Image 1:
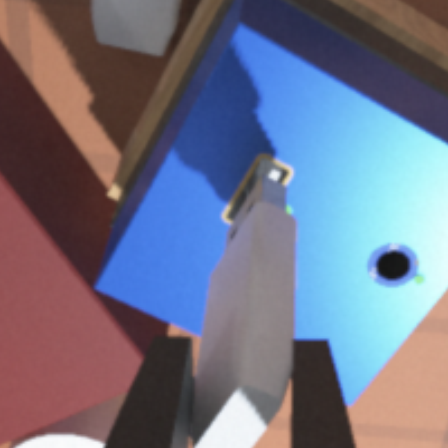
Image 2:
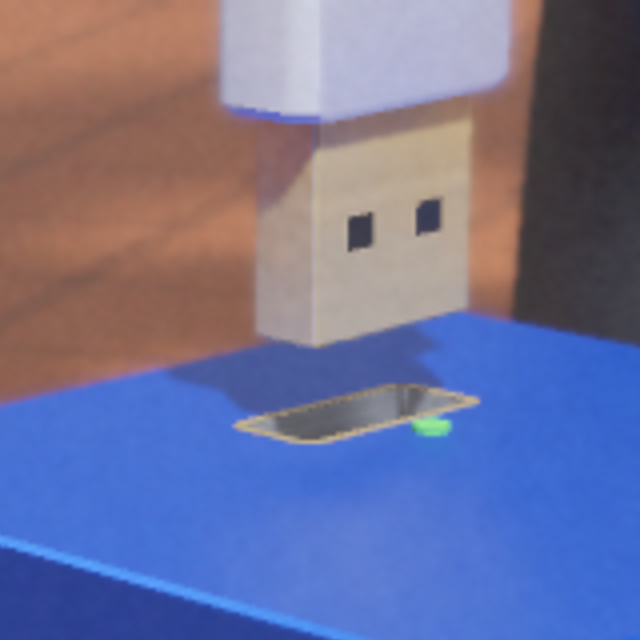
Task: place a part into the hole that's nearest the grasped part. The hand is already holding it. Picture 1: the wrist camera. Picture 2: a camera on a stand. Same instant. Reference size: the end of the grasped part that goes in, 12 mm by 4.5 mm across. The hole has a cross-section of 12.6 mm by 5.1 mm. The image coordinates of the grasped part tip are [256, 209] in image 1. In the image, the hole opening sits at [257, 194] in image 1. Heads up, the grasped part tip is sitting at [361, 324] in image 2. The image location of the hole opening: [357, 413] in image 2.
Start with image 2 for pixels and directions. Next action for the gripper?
It's lined up and straight, so slide it straight in.
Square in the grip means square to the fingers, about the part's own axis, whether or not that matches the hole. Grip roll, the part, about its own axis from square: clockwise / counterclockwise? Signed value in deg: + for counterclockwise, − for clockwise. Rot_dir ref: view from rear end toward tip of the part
-29
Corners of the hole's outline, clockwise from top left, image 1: [262, 156], [290, 171], [252, 231], [224, 217]
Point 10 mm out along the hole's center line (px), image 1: [254, 225]
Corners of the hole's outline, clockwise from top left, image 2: [241, 426], [402, 386], [471, 401], [310, 442]
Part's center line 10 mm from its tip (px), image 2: [364, 136]
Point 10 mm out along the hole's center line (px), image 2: [361, 228]
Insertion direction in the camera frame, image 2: [0.02, 0.93, 0.36]
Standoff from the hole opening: 5 mm
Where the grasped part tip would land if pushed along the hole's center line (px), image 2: [360, 413]
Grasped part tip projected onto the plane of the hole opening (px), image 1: [257, 194]
